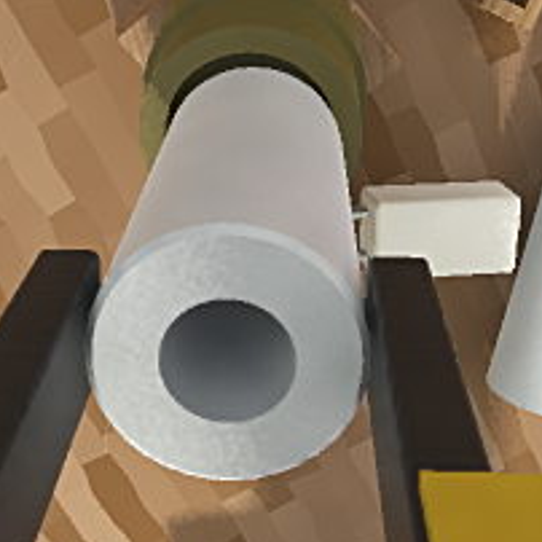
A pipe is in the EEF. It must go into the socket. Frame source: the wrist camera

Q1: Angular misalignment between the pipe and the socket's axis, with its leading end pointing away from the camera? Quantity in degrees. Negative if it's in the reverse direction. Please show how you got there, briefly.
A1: If it were straight, the pipe would be seen about 23° from end-on
It's seen about 16° from end-on
Its rear end leans 23 - 16 = 7° toward the camera, so its leading end points away from the camera
=> 7
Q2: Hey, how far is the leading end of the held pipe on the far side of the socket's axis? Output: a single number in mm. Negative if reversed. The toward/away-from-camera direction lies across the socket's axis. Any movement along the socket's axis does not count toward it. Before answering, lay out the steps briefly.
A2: Leading end at (254, 155), socket at (250, 136)
Gap along the axis ≈ 8.7 mm
Pushed straight in, it lands at (256, 138)
Its miss has a component of 1.0 px away from the camera
Scale that way ≈ 4.74 px/mm
Offset = 1.0 / 4.74 = 0.2 mm
=> 0.2
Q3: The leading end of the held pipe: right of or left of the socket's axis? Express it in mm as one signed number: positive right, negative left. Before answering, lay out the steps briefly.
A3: Leading end at (254, 155), socket at (250, 136)
Gap along the axis ≈ 8.7 mm
Pushed straight in, it lands at (256, 138)
Its miss has a component of 5.7 px right
Scale that way ≈ 5.06 px/mm
Offset = 5.7 / 5.06 = 1.1 mm
=> 1.1
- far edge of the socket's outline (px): (242, 213)
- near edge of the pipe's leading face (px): (264, 68)
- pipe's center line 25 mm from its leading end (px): (249, 195)
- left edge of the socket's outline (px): (165, 126)
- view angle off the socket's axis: 22°
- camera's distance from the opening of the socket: 21.6 cm
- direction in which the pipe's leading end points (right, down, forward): [0.01, -0.41, 0.91]
